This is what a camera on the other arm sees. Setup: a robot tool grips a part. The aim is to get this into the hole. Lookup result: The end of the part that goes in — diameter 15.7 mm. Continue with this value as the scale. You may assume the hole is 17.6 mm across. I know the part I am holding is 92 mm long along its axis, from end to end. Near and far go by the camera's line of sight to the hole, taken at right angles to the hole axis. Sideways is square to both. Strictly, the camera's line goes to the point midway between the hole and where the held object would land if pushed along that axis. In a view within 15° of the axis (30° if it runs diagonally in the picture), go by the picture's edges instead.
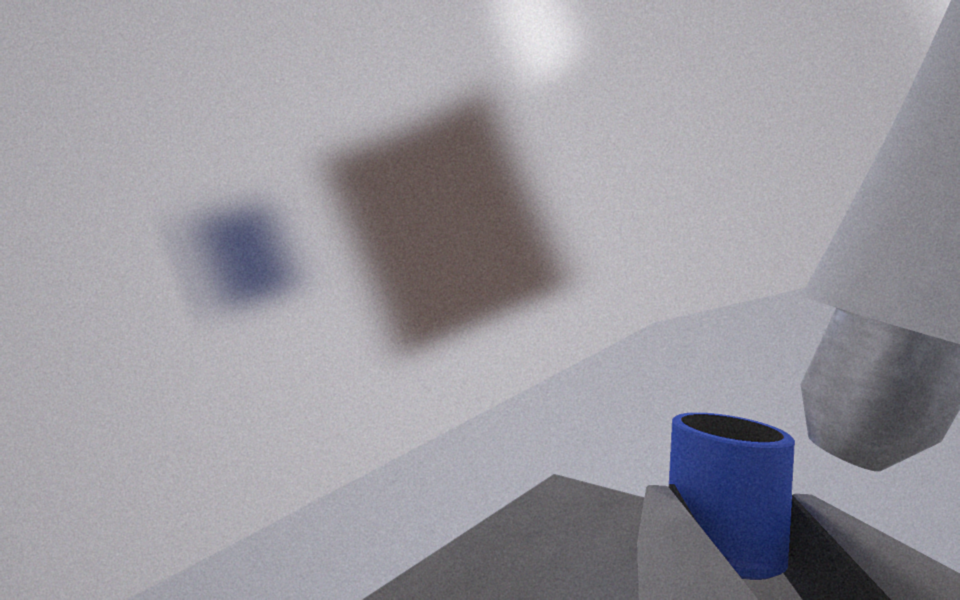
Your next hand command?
Swing the part's tail end 17 degrees to the left and 3 degrees away from the viewer, pivoting on its tip. Shift the part 1.6 cm to the left and 1.8 cm away from the viewer. Then guide it straight in.

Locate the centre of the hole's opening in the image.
(729, 426)

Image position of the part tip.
(843, 451)

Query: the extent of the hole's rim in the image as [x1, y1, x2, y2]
[681, 414, 783, 442]

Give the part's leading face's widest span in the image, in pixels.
81

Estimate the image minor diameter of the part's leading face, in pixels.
16

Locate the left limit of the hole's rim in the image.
(681, 417)

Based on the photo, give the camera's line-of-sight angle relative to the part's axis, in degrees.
75

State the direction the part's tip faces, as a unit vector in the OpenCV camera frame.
[-0.25, 0.94, 0.23]

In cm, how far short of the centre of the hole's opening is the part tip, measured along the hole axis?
0.4 cm

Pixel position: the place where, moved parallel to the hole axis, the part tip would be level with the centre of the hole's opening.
(842, 478)

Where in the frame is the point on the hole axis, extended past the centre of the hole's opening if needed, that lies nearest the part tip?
(730, 407)
